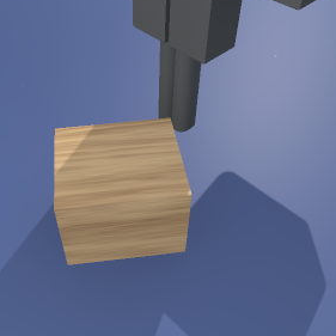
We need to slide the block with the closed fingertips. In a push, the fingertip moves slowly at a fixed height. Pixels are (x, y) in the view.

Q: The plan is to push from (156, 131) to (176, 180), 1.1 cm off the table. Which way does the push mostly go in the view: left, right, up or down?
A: down

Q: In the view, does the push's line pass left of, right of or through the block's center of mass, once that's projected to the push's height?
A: Right of it

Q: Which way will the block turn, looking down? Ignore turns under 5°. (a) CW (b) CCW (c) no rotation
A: a
